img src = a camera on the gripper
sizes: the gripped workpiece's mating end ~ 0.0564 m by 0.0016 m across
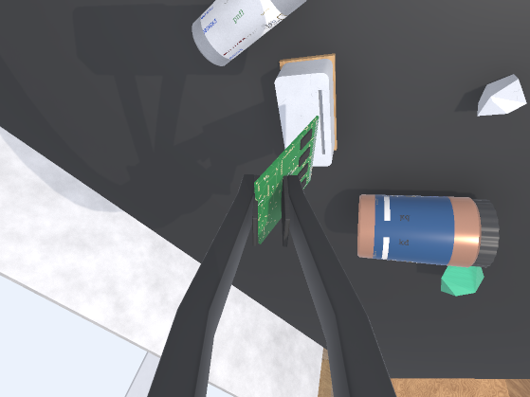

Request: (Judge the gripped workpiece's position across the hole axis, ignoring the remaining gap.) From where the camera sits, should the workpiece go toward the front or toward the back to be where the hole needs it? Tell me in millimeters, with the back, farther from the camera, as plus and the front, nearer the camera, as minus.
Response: +6.1 mm

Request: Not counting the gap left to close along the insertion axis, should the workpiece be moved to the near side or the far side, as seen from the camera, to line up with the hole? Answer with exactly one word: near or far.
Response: far

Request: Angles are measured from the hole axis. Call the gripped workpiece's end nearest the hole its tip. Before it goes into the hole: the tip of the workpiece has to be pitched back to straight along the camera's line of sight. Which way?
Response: Away from the lens

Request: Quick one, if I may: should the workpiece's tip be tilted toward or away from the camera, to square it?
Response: Away

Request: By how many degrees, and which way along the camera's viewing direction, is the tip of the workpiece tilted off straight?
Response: 6° toward the camera

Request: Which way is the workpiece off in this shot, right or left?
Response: It's off to the left.

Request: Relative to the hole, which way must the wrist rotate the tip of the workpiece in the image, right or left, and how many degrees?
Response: Left, 19 degrees

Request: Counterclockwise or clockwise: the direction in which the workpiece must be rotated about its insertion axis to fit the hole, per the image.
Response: counterclockwise

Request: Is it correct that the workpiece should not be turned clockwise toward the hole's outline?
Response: Yes
